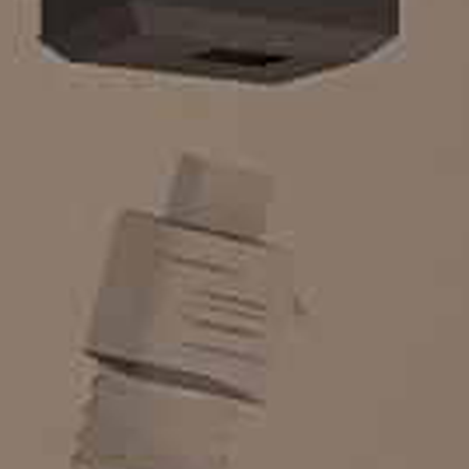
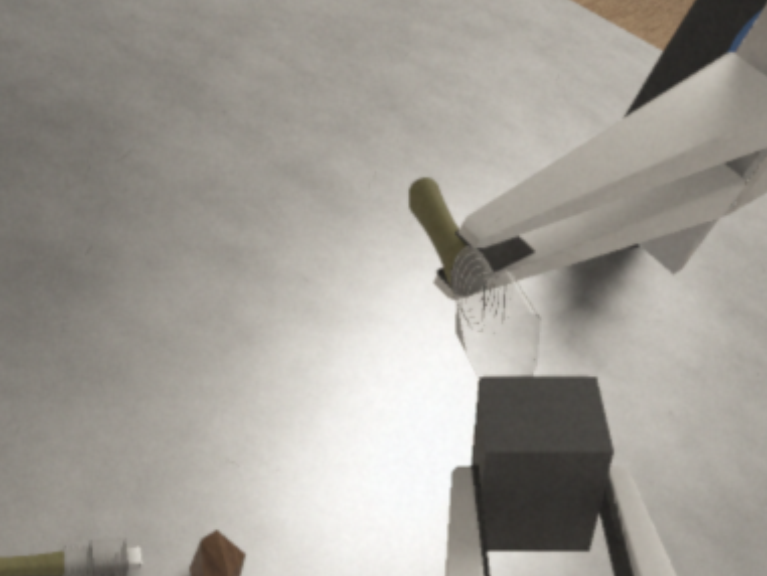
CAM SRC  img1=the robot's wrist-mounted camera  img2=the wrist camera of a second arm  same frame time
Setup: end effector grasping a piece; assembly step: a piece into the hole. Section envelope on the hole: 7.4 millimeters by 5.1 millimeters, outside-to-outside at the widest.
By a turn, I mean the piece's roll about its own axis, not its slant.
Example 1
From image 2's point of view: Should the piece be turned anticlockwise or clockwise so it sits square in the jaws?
clockwise
